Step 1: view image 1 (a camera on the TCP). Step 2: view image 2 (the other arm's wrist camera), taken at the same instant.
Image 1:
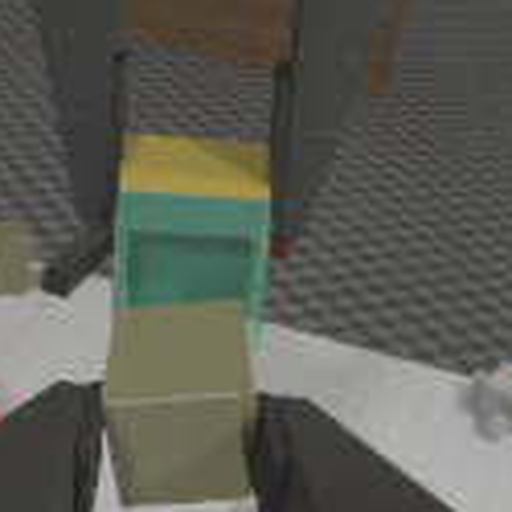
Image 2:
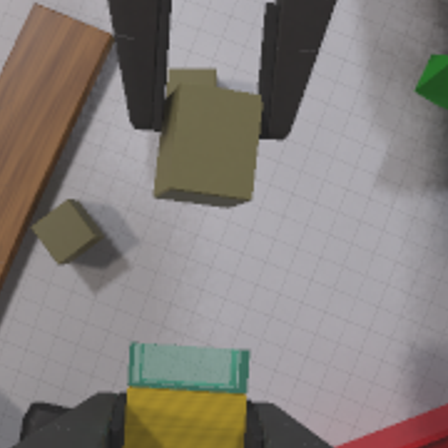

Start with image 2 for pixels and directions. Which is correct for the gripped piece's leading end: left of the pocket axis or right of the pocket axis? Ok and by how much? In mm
0.4 mm right

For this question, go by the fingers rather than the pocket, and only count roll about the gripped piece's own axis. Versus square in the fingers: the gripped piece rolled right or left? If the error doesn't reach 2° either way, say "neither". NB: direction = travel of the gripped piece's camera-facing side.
right

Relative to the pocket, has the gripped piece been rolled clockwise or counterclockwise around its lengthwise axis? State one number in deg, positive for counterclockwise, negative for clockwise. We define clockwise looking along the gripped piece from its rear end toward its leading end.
12

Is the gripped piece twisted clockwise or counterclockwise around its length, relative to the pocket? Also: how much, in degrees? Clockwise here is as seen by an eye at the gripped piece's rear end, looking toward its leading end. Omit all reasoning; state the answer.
12° counterclockwise

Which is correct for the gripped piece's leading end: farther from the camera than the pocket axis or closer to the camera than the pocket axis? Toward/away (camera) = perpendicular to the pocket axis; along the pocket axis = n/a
closer

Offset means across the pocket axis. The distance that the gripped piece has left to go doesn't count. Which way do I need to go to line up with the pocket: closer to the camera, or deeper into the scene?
Deeper into the scene.
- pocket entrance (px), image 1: (188, 287)
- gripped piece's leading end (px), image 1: (187, 354)
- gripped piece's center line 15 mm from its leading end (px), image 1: (180, 420)
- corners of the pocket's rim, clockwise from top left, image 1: (128, 230), (256, 239), (245, 341), (123, 333)
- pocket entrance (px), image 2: (188, 346)
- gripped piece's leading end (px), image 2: (200, 199)
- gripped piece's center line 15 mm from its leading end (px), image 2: (208, 128)
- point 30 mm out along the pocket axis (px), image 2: (198, 208)
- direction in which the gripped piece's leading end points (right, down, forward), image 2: [-0.11, 0.99, 0.05]
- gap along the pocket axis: 30.2 mm
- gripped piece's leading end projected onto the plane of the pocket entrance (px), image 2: (190, 346)
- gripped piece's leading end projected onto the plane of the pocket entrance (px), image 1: (191, 234)

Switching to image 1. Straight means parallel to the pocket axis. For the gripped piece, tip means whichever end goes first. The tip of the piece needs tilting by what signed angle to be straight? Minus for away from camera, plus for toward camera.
+3°
